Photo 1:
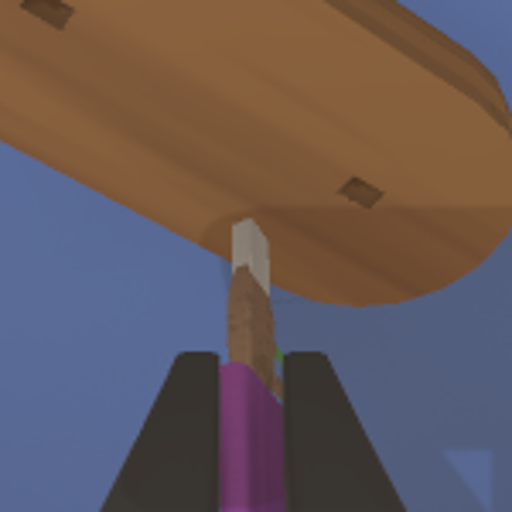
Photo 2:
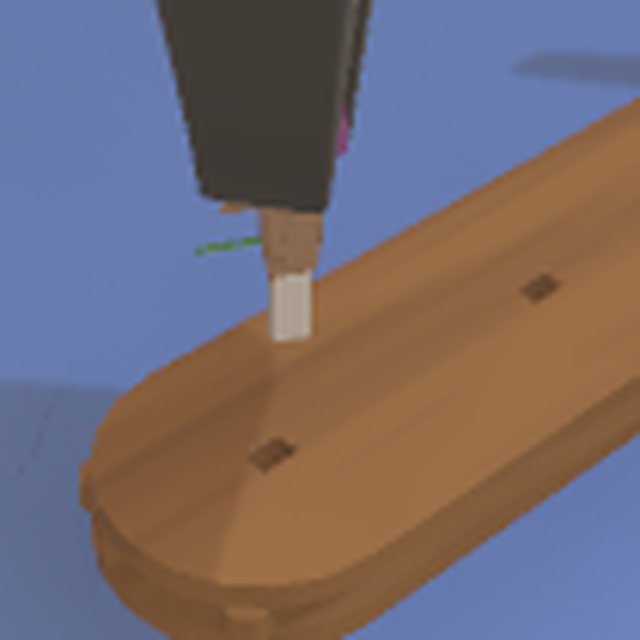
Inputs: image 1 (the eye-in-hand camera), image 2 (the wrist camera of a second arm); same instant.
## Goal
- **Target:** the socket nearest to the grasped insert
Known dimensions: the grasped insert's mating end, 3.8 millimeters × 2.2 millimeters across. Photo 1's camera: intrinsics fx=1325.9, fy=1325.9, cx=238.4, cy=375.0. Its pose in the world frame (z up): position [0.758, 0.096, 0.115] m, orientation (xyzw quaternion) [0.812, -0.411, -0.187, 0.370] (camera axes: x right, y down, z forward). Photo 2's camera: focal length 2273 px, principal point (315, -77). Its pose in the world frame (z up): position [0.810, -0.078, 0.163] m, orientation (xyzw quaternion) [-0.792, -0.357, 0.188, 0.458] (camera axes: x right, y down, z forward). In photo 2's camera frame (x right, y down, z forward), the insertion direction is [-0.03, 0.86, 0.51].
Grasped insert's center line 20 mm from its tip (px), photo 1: (251, 379)
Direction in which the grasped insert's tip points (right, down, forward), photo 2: [-0.03, 0.86, 0.51]
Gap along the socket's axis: 5.0 mm
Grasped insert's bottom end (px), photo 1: (250, 232)

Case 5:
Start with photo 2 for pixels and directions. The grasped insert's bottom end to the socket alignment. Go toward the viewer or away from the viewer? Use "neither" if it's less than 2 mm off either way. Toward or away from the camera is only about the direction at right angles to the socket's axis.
Toward

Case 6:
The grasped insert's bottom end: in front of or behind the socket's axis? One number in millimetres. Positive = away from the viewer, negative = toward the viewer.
+11.6
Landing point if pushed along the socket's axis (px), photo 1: (250, 200)
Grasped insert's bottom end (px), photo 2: (288, 332)

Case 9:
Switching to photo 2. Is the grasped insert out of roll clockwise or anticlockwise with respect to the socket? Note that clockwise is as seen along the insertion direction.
Clockwise
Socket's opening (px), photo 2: (271, 453)
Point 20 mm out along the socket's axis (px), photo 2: (275, 290)

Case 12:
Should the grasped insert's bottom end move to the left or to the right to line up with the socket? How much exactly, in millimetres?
1.4 mm left

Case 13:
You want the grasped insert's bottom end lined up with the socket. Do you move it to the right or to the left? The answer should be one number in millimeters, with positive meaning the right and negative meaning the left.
-1.4
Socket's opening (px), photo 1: (361, 194)

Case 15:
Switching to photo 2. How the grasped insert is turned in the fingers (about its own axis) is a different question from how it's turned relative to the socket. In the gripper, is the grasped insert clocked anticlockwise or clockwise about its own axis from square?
Anticlockwise
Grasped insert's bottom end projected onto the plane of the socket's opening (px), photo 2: (287, 370)
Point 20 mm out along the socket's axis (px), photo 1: (374, 334)
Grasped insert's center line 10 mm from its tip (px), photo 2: (290, 252)
